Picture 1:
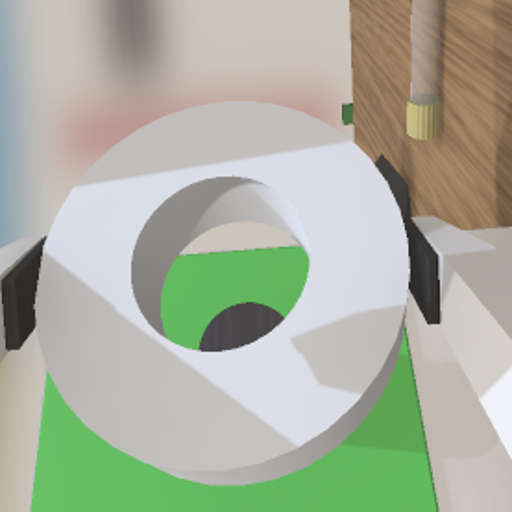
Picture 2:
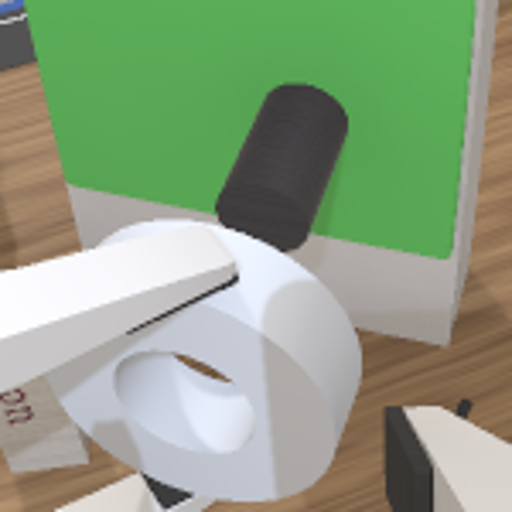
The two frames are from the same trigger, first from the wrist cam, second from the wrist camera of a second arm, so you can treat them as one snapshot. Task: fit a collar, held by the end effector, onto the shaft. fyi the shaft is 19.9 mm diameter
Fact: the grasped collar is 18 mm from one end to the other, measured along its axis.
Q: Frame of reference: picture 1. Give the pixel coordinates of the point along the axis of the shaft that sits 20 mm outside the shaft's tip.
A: x=242, y=320
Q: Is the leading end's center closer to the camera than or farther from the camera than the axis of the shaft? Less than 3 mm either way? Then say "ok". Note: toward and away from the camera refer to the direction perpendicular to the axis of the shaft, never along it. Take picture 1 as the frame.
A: ok
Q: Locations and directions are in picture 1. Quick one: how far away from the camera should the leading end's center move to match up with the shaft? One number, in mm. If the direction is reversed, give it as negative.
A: -0.9
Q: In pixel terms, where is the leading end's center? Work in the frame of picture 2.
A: x=218, y=334
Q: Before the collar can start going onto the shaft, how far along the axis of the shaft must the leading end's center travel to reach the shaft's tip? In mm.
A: 29.9 mm
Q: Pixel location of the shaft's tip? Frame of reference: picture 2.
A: x=262, y=219
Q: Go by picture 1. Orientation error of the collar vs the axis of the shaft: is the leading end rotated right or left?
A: Right
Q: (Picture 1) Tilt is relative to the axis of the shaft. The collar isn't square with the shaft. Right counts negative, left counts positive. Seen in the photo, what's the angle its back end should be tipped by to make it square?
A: -6°
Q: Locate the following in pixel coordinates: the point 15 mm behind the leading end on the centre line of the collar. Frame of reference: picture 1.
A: x=223, y=263
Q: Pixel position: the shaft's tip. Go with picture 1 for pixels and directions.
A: x=247, y=351
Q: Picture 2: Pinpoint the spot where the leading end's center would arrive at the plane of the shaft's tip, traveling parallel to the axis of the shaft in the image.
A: x=266, y=220
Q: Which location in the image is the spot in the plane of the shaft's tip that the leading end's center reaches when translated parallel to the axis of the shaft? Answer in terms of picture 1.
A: x=247, y=346
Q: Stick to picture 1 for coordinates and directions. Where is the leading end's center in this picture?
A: x=239, y=295
